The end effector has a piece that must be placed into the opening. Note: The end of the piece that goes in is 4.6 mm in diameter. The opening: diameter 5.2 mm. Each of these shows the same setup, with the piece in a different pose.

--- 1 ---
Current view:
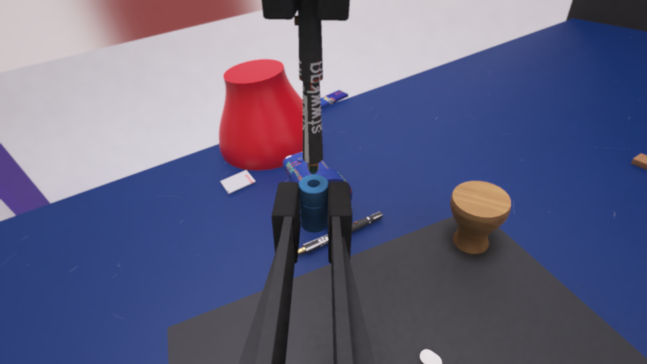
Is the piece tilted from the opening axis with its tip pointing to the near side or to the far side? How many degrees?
0°
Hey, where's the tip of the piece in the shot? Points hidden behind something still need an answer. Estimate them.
(313, 172)
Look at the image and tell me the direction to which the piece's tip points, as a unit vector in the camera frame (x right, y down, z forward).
[0.00, 0.78, 0.62]

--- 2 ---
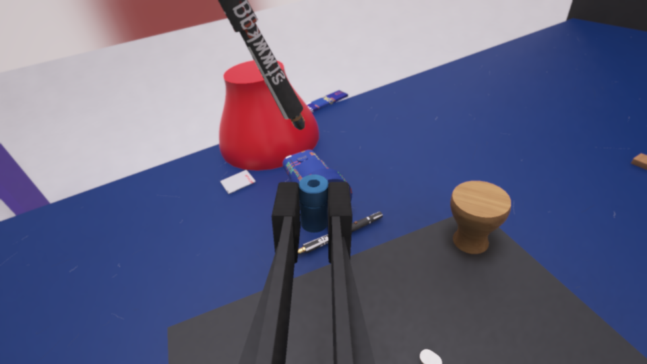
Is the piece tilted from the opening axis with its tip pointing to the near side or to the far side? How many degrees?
0°
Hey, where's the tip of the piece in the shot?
(301, 128)
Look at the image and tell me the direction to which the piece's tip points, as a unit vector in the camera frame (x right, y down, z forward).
[0.39, 0.70, 0.60]

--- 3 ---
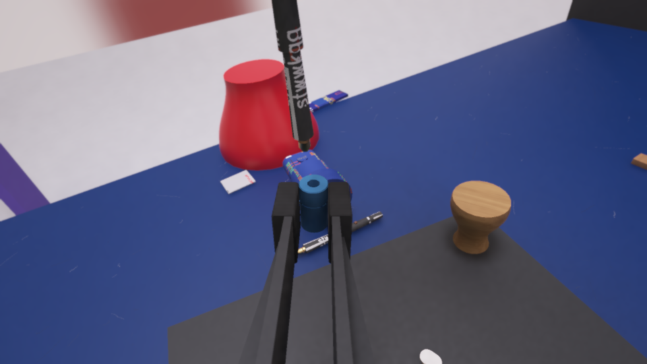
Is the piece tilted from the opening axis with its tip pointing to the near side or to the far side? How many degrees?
Far side, 2°
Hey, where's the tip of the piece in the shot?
(305, 150)
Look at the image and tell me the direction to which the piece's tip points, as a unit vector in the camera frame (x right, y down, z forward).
[0.08, 0.75, 0.66]

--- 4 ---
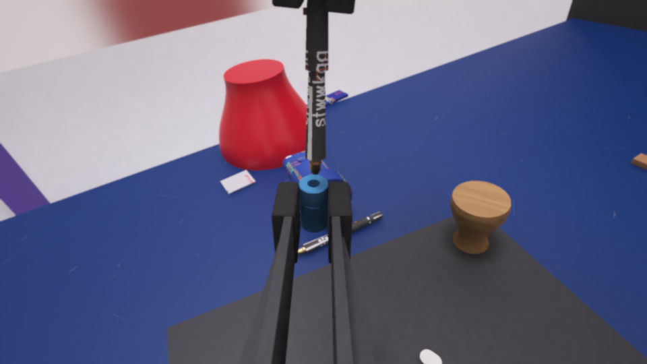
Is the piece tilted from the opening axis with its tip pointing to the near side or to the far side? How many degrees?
Near side, 12°
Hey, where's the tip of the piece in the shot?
(315, 173)
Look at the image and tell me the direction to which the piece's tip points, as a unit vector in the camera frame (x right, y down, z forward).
[-0.02, 0.89, 0.45]

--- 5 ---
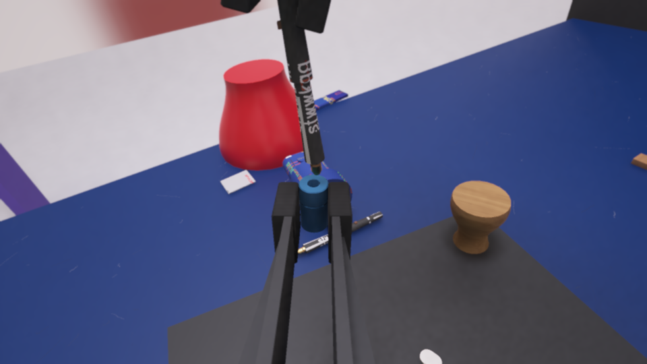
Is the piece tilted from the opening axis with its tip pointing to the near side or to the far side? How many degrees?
Near side, 3°
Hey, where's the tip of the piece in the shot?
(317, 173)
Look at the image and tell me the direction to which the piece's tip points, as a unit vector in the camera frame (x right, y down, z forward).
[0.13, 0.81, 0.58]

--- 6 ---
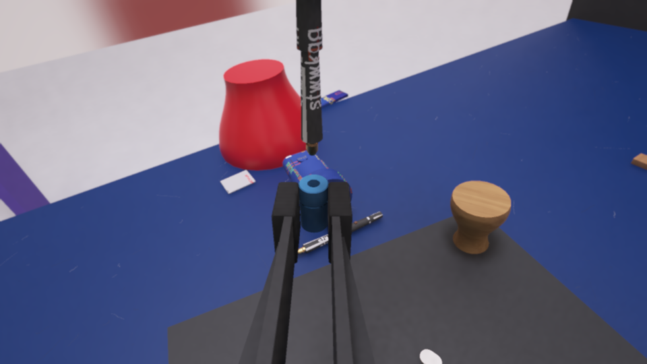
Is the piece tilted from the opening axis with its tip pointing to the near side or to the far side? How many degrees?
0°
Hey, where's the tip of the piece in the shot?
(312, 153)
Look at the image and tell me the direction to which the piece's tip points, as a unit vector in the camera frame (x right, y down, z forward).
[0.00, 0.78, 0.62]

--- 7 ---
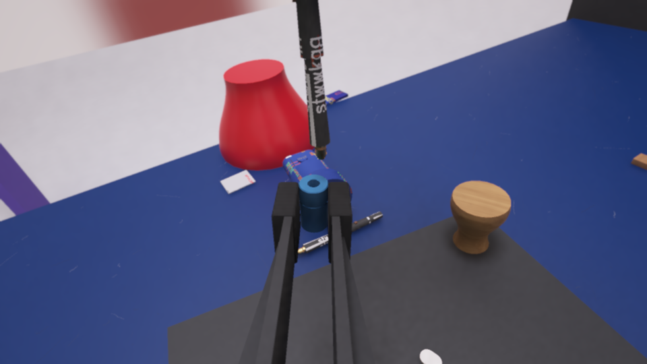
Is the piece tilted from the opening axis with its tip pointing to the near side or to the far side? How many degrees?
Near side, 7°
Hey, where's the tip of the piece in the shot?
(321, 158)
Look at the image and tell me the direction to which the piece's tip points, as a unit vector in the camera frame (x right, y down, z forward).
[0.08, 0.85, 0.52]
